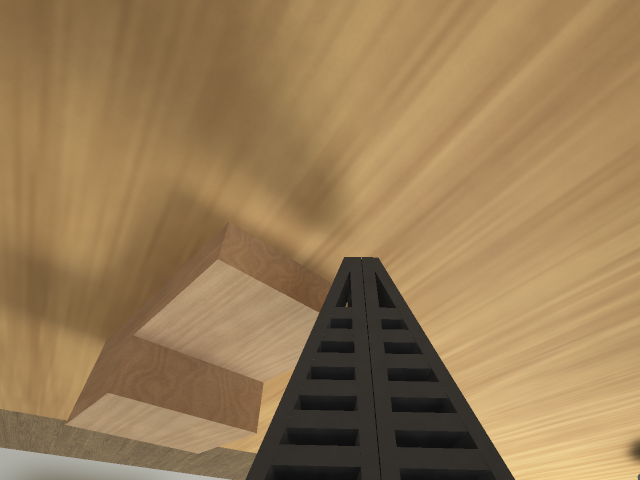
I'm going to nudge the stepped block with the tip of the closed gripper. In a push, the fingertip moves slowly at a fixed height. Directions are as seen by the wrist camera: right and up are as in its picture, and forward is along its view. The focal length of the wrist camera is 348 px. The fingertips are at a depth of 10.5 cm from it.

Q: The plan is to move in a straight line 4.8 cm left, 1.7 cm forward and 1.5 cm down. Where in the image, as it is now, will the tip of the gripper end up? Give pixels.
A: (218, 310)

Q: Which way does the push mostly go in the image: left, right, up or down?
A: left

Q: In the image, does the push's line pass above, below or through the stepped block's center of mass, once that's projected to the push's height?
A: Above it

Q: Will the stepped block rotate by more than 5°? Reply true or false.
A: true
